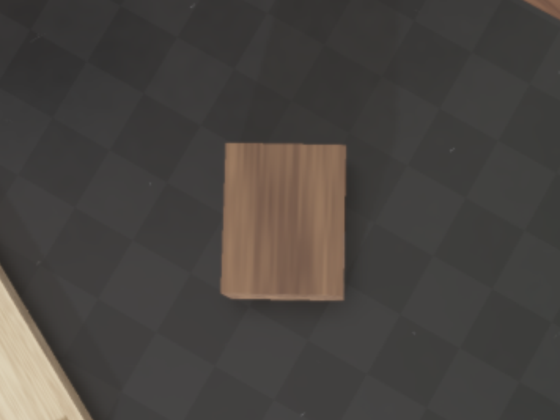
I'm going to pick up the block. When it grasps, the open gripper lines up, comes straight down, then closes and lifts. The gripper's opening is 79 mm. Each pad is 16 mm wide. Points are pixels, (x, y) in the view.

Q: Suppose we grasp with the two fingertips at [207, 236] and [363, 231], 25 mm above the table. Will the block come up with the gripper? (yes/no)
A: yes
